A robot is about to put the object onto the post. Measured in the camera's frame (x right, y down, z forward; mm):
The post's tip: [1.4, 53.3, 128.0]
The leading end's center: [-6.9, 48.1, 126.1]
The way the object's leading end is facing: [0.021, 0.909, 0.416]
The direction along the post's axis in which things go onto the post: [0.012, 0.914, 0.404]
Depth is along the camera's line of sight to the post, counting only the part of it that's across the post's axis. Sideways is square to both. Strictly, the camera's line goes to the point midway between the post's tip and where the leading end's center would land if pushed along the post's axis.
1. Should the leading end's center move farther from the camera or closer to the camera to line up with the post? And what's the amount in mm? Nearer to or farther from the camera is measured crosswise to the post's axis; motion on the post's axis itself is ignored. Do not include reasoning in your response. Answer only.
1 mm closer
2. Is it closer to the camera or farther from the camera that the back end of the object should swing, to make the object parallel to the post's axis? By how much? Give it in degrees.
0.7 degrees farther
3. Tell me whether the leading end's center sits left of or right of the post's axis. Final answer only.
left
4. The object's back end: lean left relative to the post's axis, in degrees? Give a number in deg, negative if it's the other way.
+0.5
